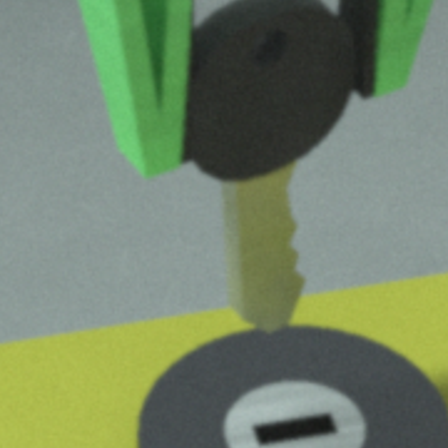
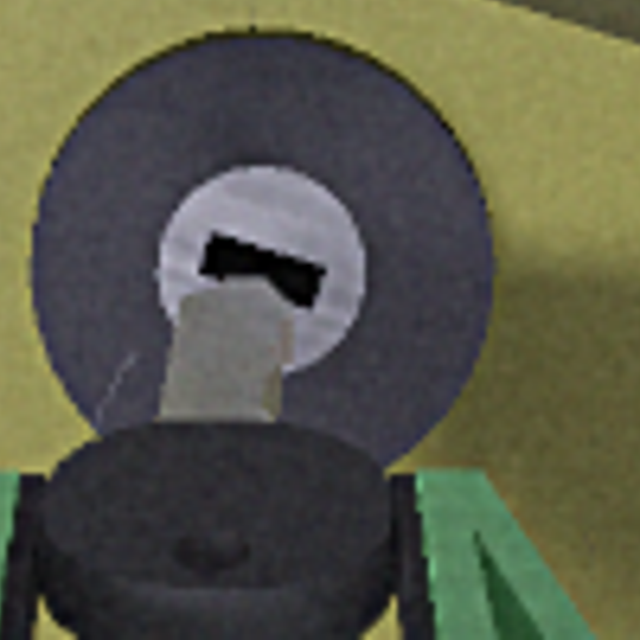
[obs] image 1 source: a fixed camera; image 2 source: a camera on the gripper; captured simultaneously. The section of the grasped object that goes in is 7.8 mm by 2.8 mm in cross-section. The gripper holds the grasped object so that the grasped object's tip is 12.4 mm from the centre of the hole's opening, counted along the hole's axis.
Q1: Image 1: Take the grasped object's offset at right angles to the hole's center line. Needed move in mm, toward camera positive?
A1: 2.2 mm

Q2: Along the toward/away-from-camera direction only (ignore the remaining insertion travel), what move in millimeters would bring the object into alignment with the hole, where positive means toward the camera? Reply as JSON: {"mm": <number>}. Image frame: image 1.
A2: {"mm": 2.2}

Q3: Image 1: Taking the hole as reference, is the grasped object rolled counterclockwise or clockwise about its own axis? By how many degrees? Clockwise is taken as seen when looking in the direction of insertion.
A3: 17.1° counterclockwise

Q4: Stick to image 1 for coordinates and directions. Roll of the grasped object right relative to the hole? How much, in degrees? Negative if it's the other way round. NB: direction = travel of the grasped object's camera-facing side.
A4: 17.1

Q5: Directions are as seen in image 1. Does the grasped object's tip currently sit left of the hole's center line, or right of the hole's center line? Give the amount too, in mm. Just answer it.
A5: 2.5 mm left

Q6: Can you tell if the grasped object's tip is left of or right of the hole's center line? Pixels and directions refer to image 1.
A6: left

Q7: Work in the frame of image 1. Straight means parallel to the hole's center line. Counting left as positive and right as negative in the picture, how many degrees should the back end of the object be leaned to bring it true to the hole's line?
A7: -2.6°
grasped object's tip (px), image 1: (271, 320)
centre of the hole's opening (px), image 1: (295, 429)
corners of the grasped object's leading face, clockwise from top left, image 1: (253, 316), (274, 307), (289, 323), (268, 332)
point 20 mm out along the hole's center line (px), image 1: (298, 276)
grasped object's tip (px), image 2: (246, 302)
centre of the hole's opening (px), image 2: (261, 270)
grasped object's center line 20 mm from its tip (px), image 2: (227, 452)
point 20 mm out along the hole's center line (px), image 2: (261, 410)
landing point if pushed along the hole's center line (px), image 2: (248, 222)
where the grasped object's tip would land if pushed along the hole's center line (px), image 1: (270, 413)
